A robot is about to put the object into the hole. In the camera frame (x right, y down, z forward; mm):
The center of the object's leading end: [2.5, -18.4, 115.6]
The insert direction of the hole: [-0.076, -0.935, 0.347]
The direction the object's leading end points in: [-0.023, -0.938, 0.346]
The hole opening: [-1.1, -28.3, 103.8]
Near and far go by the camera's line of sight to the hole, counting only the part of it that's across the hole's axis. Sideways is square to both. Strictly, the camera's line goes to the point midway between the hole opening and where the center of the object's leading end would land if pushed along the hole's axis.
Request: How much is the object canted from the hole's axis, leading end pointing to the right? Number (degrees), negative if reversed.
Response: 3
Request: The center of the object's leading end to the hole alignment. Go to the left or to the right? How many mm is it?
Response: Left, 2.4 mm
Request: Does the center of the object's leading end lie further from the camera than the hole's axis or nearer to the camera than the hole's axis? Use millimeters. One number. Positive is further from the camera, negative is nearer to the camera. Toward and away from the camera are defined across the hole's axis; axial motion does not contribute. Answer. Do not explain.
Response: 14.7
